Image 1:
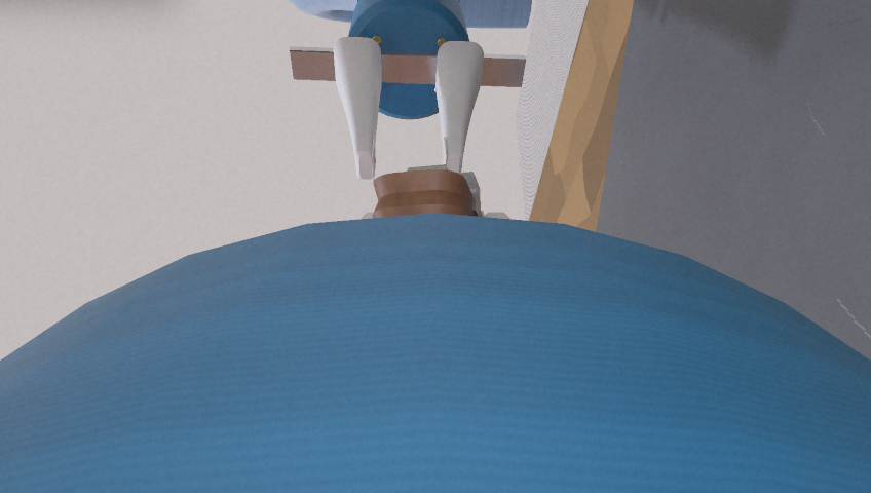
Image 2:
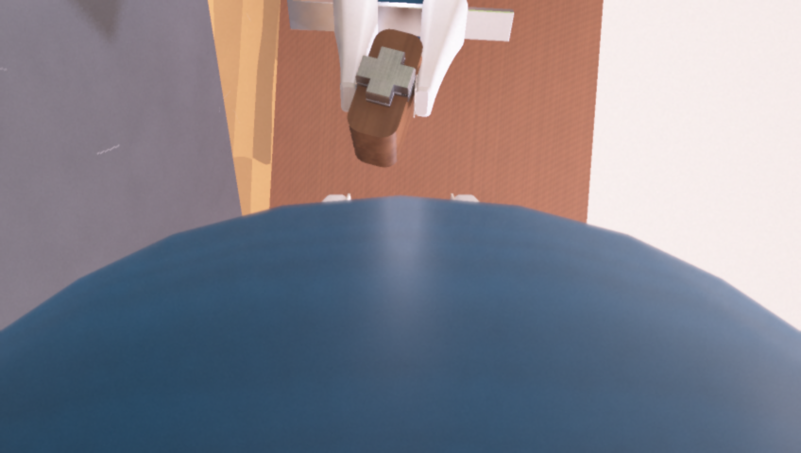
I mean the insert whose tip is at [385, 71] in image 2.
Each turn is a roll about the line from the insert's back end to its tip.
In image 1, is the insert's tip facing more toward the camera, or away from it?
away
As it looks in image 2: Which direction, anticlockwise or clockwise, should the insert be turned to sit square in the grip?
anticlockwise
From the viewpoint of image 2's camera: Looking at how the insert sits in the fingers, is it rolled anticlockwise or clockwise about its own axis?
clockwise
